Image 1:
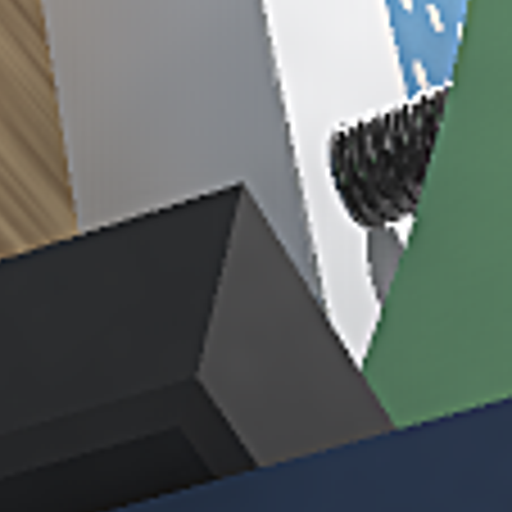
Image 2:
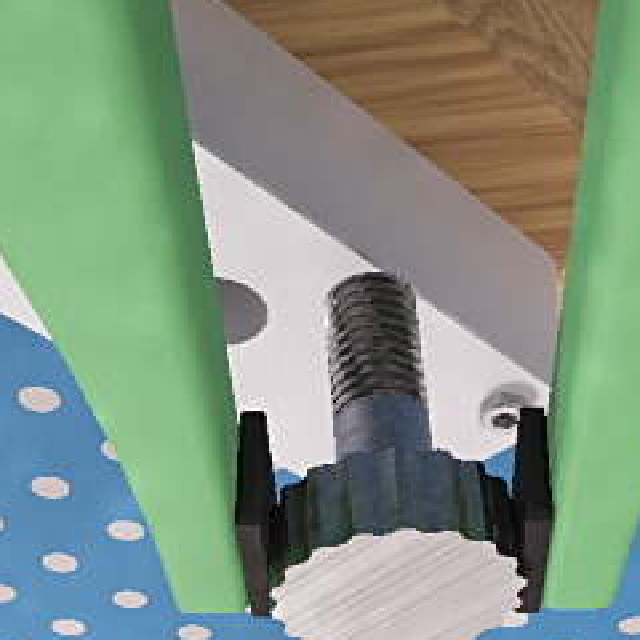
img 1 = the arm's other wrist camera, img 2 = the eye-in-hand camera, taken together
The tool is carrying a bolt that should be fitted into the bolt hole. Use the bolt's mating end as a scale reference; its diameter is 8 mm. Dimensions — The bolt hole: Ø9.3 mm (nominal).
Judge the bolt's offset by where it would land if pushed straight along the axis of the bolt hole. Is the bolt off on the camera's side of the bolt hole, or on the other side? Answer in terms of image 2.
the camera's side

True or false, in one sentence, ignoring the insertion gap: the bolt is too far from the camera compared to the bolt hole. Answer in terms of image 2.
False, it is not too far from the camera.

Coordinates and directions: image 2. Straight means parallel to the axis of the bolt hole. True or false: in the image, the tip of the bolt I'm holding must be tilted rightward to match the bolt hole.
True

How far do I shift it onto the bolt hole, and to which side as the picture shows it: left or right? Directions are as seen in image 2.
13.2 mm to the left

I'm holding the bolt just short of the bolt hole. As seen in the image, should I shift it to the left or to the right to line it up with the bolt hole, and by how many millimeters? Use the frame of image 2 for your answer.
To the left, 13.2 mm

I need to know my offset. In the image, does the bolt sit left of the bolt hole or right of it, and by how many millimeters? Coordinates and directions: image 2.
Right of it, 13.2 mm
